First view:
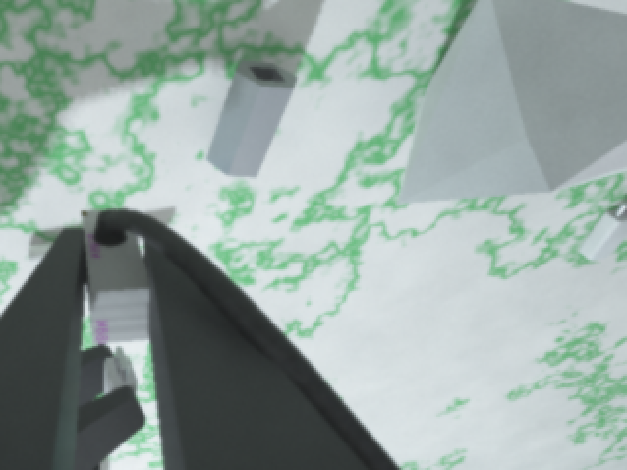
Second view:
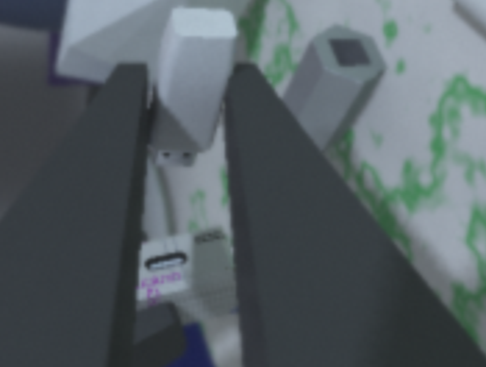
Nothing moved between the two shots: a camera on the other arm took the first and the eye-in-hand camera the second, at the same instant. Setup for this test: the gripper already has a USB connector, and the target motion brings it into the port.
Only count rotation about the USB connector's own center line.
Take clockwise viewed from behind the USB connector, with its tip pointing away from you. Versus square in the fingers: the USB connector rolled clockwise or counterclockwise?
Counterclockwise

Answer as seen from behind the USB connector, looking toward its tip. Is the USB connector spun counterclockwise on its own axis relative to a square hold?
Yes

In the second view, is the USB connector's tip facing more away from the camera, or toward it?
Away
